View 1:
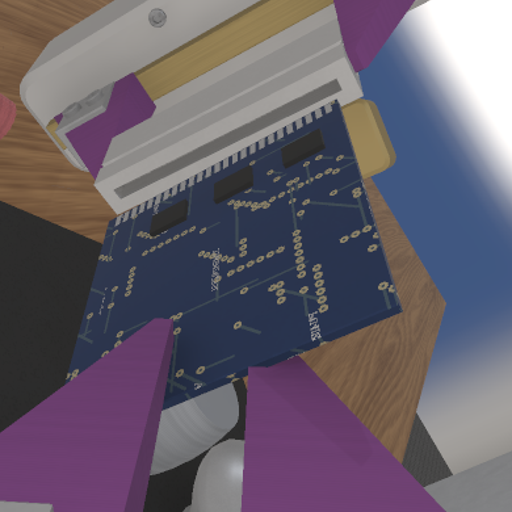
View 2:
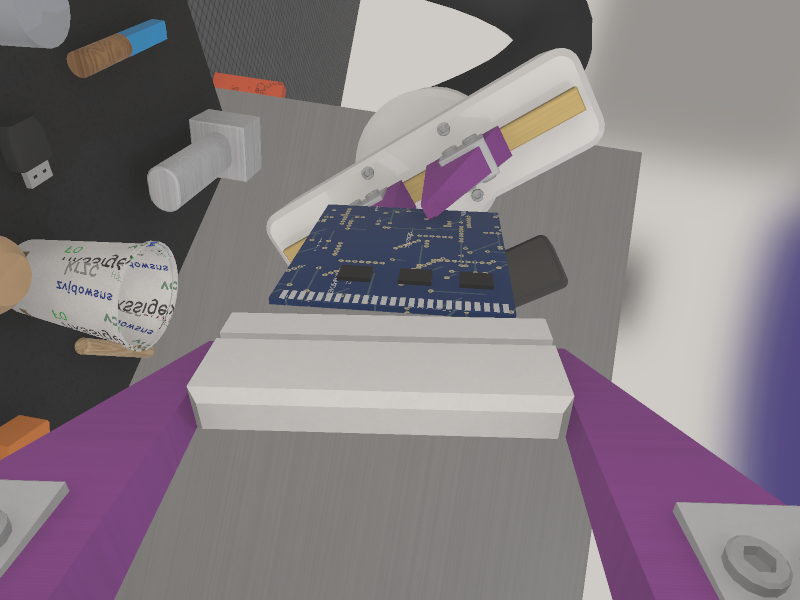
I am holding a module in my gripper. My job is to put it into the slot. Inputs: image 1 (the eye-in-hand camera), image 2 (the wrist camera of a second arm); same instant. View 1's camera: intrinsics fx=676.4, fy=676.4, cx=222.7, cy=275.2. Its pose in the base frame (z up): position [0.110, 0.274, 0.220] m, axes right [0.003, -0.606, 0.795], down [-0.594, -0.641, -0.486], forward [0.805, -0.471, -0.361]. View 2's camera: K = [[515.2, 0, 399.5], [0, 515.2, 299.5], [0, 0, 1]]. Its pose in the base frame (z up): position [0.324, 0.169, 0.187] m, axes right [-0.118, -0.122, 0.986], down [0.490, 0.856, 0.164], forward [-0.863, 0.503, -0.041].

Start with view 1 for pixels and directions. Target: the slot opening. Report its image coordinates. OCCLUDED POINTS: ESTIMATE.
(220, 143)
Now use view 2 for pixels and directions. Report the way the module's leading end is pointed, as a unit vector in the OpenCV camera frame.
[-0.10, 0.50, -0.86]
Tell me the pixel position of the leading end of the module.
(390, 309)
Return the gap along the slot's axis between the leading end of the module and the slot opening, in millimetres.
9 mm
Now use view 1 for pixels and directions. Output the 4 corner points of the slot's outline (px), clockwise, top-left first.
(113, 189), (336, 78), (342, 90), (120, 199)
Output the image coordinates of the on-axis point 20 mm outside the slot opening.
(213, 194)
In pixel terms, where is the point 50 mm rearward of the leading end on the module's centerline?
(210, 337)
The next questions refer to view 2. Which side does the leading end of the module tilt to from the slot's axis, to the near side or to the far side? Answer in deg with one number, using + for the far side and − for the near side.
0
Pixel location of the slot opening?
(387, 335)
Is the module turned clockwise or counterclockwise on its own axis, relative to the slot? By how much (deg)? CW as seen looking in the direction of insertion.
Counterclockwise, 1°
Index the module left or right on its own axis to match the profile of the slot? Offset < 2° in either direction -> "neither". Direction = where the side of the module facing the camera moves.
neither
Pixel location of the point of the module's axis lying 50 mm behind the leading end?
(409, 222)
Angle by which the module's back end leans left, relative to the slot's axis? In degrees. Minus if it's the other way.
-3
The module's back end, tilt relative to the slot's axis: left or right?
Right
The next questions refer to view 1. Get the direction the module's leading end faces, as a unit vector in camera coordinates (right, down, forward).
[0.01, -0.61, 0.79]
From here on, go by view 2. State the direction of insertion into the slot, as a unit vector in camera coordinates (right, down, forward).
[-0.04, 0.50, -0.86]
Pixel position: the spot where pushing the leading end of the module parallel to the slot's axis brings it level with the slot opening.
(387, 334)
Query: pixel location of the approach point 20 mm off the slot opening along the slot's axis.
(392, 286)
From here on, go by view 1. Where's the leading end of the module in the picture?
(217, 166)
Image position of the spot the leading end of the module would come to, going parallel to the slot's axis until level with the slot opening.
(220, 143)
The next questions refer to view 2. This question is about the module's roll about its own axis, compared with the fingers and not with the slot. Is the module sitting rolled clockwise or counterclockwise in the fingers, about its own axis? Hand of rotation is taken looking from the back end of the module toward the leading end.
Counterclockwise
